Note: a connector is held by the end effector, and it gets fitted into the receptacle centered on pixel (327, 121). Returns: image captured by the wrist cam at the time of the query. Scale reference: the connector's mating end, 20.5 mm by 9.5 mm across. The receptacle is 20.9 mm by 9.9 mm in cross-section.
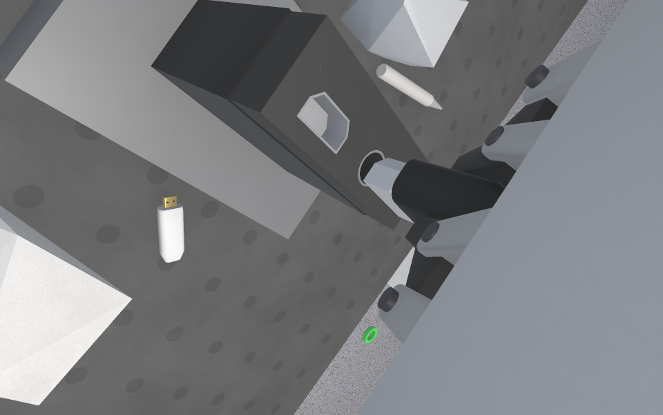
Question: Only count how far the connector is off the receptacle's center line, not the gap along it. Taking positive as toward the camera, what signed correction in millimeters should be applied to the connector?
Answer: +4.6 mm

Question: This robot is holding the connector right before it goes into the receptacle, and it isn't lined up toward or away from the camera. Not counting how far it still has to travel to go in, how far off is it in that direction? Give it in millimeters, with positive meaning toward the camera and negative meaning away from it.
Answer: -4.6 mm

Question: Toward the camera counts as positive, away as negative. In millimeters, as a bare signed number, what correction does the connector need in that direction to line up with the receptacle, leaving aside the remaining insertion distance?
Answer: 4.6

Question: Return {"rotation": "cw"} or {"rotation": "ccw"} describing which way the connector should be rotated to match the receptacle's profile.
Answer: {"rotation": "ccw"}

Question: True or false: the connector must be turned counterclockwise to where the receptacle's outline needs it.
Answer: True

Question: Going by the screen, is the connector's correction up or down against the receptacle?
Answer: The correction is up on the screen.

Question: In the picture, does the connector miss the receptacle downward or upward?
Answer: It misses downward in the picture.

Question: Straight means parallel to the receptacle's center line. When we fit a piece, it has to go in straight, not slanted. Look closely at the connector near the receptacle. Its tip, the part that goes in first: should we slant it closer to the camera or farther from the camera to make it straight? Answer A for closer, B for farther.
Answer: A

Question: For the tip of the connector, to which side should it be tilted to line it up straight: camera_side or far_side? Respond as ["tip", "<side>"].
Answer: ["tip", "camera_side"]

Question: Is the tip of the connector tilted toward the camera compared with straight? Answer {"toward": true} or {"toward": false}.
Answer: {"toward": false}

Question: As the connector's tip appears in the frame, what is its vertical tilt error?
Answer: Tip tilted down

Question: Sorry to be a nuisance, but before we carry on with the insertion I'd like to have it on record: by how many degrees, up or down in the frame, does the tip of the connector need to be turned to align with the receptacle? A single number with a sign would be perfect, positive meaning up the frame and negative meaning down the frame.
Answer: +4°
